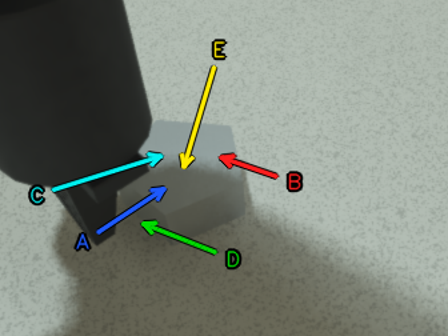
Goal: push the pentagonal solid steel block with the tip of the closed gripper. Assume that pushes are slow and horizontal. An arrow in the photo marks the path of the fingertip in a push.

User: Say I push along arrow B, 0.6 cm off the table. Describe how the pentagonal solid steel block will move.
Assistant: It slides, and turns counterclockwise by about 30° (seen from above).
